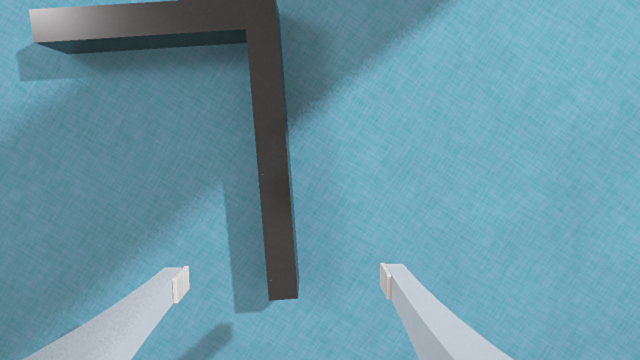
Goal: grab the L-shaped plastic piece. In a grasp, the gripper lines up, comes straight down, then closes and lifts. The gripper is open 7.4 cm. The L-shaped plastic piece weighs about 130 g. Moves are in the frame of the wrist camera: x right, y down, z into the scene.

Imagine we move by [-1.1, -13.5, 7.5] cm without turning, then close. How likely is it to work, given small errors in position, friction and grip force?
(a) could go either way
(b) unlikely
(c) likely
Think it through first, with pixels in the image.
Open fingertips: [212, 8] and [341, 8]
Their height above the table: 1.5 cm
Way in: a finger hits the L-shaped plastic piece at [203, 7].
Answer: b
